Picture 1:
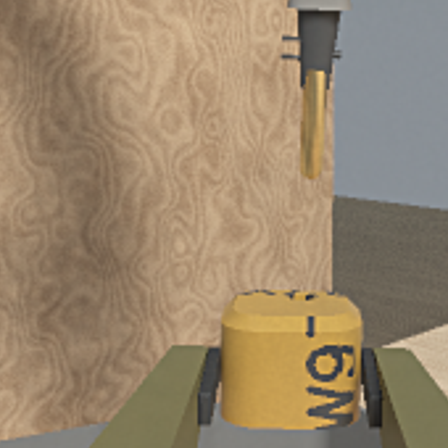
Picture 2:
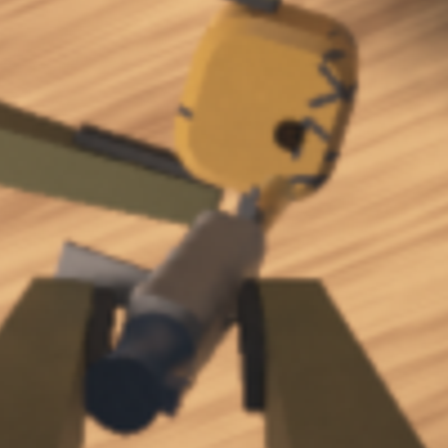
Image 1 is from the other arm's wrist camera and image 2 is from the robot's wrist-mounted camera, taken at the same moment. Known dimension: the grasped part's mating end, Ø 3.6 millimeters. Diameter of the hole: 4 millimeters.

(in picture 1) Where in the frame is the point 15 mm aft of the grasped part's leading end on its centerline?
(315, 78)
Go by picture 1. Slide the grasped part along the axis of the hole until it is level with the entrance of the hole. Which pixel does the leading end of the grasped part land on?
(308, 296)
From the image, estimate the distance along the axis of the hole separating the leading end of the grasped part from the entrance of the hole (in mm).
19 mm
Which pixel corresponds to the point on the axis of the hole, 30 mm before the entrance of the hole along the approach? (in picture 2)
(273, 209)
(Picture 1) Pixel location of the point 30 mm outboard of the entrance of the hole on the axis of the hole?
(304, 101)
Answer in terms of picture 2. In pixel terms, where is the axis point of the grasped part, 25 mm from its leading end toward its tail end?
(224, 259)
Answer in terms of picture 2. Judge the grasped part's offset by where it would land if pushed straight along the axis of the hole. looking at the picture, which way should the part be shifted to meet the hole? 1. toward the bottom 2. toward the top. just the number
2
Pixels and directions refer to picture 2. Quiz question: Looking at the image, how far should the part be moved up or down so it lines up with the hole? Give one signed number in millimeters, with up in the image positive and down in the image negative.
+1 mm
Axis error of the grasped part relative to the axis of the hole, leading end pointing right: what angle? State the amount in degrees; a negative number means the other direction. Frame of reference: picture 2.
8
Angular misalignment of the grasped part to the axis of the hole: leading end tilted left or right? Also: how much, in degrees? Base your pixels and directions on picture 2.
Right, 8°
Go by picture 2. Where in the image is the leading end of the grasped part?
(279, 188)
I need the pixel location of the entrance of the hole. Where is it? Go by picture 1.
(301, 296)
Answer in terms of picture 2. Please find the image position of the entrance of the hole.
(290, 135)
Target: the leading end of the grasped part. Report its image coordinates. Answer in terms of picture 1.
(310, 176)
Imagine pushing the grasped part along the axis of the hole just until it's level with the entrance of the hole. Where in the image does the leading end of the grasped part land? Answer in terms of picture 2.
(289, 144)
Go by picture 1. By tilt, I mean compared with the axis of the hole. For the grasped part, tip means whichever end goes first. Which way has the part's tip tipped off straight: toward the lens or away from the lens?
Away from the lens, by 8°.
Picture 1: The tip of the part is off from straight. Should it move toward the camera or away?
toward
